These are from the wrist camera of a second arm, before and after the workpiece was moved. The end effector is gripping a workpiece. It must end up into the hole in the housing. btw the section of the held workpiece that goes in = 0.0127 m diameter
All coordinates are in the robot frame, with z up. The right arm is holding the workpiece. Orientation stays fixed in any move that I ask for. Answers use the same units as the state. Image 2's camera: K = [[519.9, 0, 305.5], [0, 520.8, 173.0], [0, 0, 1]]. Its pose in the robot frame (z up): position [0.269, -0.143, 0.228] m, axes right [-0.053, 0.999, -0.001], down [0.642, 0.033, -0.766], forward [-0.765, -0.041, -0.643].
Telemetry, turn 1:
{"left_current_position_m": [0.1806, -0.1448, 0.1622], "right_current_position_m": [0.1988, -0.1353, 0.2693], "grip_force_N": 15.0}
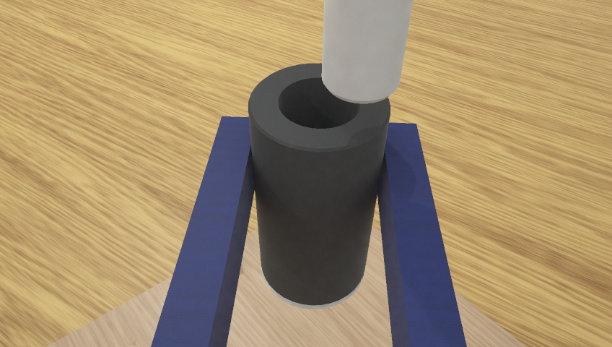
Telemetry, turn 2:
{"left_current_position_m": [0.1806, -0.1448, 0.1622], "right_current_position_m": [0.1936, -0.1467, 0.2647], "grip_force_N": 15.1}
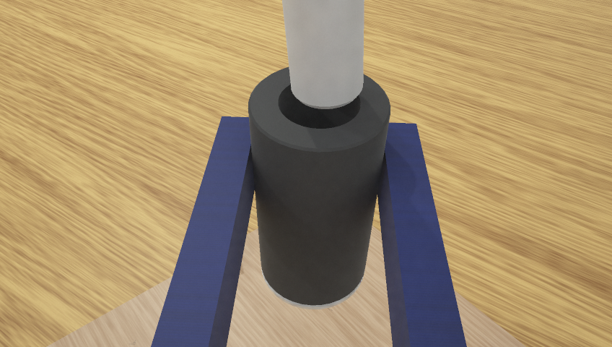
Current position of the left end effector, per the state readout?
[0.1806, -0.1448, 0.1622]
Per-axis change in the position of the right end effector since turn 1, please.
[-0.0052, -0.0114, -0.0046]
